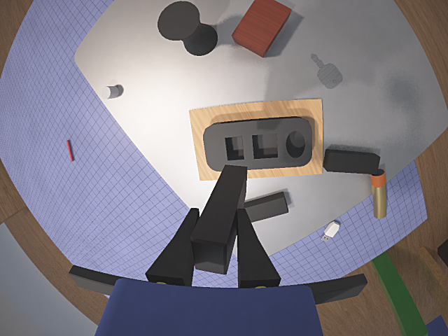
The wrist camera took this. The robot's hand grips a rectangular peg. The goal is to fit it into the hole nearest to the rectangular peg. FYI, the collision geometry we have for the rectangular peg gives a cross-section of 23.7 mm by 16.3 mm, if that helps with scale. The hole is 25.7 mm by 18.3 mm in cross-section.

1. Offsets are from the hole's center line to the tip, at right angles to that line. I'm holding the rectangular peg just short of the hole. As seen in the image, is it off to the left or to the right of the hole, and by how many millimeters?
To the right, 10 mm
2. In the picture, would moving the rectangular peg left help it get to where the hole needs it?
Yes
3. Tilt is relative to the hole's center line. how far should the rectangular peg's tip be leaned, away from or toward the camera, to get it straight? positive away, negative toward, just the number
+8°
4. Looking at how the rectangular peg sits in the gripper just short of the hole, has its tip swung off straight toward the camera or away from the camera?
Its tip has swung 8° toward the camera.
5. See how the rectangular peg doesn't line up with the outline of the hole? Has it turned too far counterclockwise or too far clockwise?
clockwise
